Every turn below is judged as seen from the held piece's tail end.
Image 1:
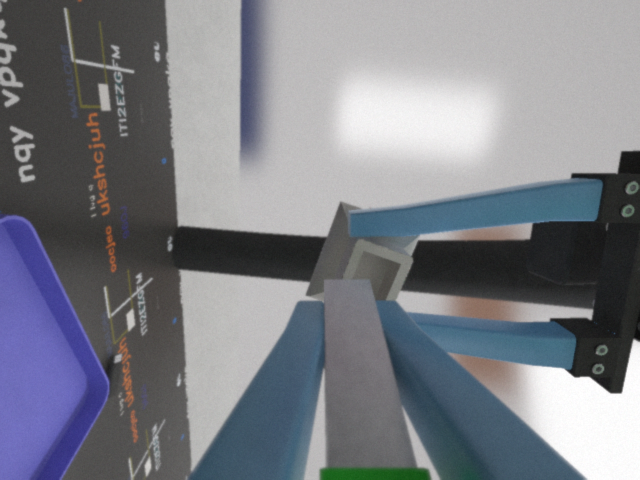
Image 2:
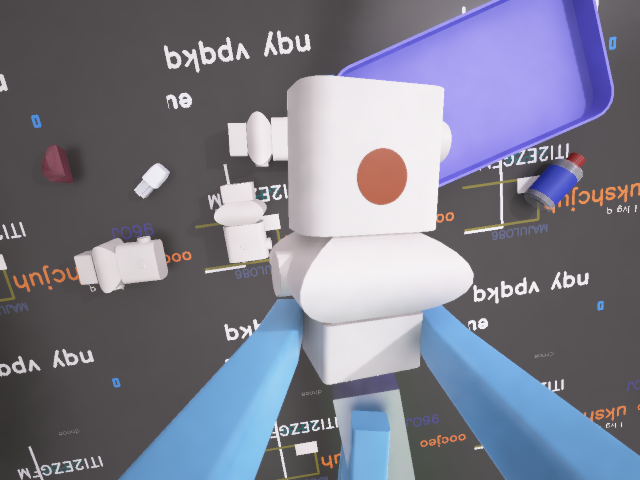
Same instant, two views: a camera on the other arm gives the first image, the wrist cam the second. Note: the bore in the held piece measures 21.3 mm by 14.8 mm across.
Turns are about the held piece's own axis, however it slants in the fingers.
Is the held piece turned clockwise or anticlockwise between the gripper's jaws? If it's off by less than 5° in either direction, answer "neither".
Anticlockwise
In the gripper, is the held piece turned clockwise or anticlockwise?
Anticlockwise
